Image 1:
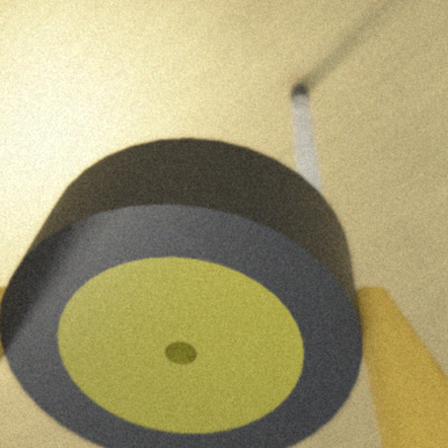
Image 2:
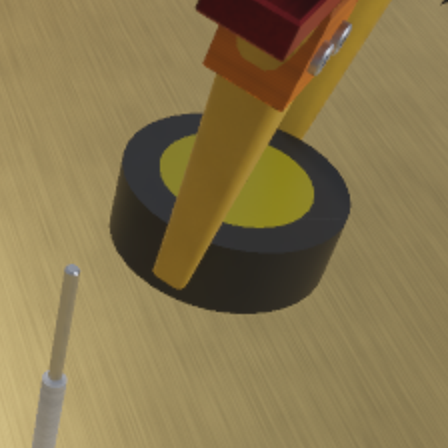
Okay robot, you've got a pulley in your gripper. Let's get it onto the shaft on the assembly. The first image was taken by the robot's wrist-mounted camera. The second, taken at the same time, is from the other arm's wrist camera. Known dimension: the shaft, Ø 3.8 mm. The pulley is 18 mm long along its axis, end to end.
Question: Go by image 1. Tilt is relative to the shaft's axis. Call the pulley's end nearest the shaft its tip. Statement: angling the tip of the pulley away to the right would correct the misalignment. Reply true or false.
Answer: false

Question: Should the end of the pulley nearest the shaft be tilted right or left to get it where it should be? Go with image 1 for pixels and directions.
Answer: left

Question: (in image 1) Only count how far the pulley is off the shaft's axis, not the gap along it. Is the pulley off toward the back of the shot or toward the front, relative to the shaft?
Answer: Toward the front

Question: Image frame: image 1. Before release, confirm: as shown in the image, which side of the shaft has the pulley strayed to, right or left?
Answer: Left

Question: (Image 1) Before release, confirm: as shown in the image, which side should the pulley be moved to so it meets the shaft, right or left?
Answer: Right

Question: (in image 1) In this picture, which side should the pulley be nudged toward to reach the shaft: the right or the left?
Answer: It should be nudged toward the right.
